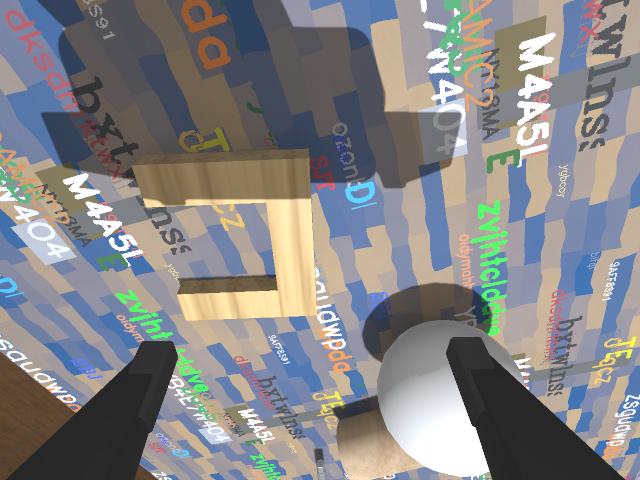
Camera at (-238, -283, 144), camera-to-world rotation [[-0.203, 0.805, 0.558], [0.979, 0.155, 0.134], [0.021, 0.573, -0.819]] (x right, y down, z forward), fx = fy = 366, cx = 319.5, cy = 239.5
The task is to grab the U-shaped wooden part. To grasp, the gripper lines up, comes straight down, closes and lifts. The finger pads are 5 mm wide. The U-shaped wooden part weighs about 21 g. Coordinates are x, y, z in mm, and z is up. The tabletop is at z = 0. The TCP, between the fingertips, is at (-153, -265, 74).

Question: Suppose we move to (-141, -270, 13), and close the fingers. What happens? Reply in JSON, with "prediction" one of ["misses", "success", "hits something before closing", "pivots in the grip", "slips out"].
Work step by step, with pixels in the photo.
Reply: Open fingertips: (209, 251) and (386, 249)
Their height above the table: 13 mm
Way in: clear.
Between the pads: nothing. They close 3 mm short of it.
Answer: {"prediction": "misses"}
